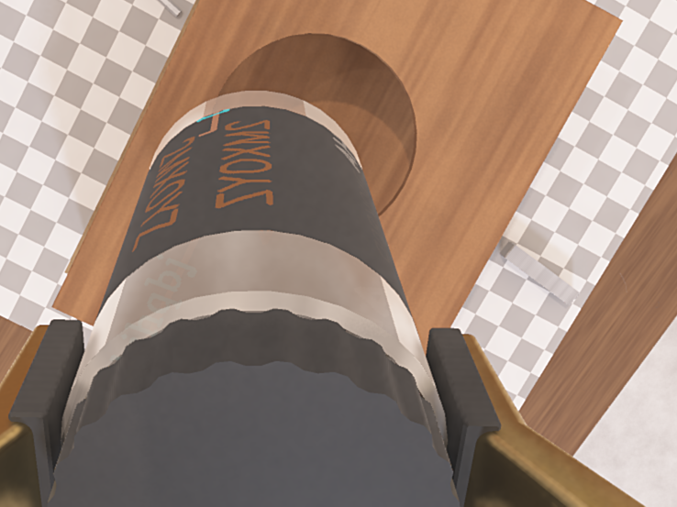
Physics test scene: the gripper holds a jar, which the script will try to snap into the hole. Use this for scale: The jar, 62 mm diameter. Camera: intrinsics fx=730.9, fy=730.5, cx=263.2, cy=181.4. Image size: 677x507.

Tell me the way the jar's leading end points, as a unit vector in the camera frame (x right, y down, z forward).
[-0.01, -0.40, 0.92]
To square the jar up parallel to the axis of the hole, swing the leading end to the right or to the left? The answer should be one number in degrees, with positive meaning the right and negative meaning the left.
-1
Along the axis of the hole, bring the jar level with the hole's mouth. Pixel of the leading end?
(255, 184)
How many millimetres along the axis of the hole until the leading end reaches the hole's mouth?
Hard to tell from nearly end-on: roughly 0 to 20 mm. A look from the side would settle it.
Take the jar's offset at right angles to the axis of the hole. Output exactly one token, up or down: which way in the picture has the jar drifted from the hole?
down
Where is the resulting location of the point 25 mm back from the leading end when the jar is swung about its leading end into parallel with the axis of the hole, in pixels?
(258, 208)
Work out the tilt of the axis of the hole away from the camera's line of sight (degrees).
8
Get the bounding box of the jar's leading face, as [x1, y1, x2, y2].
[155, 95, 355, 278]
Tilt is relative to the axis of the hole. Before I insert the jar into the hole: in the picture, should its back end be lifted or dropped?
Lifted
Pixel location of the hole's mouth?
(313, 139)
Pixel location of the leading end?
(256, 191)
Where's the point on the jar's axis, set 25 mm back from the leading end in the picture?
(255, 232)
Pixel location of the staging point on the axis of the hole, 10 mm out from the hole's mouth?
(316, 142)
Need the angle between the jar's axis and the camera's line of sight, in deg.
25
